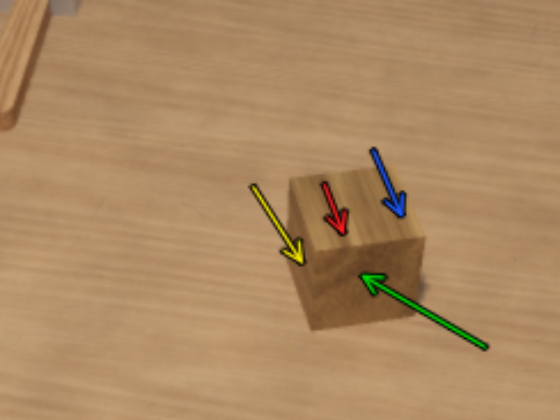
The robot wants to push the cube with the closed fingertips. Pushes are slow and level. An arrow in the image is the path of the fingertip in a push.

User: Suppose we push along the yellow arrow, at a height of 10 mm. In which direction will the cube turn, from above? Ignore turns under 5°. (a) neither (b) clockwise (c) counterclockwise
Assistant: c

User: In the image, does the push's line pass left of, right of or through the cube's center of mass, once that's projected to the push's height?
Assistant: Left of it

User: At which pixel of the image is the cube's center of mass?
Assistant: (352, 248)

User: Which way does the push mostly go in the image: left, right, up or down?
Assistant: down

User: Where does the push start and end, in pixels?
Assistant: From (253, 186) to (301, 261)
